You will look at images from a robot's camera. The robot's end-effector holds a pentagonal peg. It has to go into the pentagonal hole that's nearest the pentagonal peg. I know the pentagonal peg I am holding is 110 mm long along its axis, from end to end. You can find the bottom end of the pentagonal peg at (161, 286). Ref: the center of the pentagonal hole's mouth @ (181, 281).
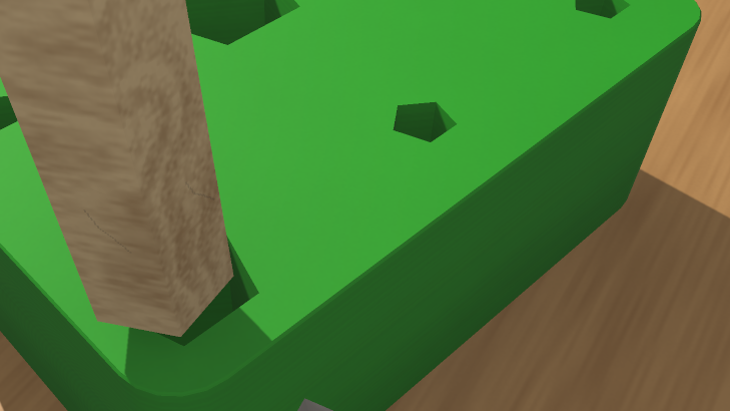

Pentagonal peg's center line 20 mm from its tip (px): (134, 190)
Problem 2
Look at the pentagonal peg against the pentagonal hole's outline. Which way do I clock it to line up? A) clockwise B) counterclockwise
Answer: A
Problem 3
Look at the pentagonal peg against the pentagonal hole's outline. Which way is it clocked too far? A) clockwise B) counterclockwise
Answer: B
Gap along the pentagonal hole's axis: 4 mm
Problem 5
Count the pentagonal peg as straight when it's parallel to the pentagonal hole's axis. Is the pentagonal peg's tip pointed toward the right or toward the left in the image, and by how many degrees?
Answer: Toward the right, 3°
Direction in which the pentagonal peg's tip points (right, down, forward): [0.09, 0.65, 0.76]
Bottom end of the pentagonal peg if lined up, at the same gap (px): (178, 265)
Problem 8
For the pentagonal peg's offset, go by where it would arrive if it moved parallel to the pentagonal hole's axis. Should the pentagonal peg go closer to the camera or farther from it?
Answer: Farther
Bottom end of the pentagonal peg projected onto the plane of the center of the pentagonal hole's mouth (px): (165, 302)
